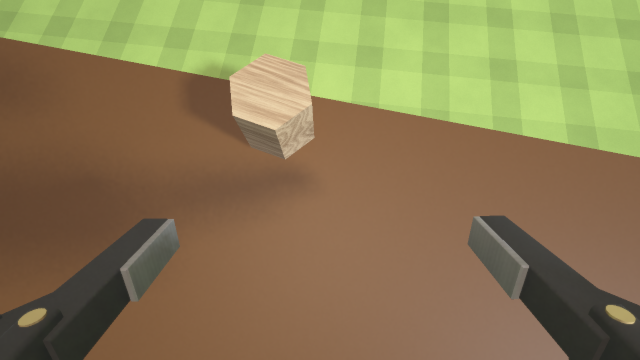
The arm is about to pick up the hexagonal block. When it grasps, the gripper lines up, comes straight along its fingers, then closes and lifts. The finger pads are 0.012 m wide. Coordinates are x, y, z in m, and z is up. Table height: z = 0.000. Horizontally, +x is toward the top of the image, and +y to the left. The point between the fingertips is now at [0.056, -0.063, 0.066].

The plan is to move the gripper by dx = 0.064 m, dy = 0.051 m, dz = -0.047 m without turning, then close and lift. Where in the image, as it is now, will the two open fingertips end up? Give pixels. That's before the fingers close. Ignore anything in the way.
[146, 135] and [329, 133]

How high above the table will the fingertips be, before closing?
0.019 m

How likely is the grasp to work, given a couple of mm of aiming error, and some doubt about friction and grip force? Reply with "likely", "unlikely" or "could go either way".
unlikely

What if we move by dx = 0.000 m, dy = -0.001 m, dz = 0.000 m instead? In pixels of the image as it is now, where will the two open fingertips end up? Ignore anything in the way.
[179, 232] and [471, 230]

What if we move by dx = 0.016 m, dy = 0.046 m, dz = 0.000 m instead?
[67, 191] and [344, 188]
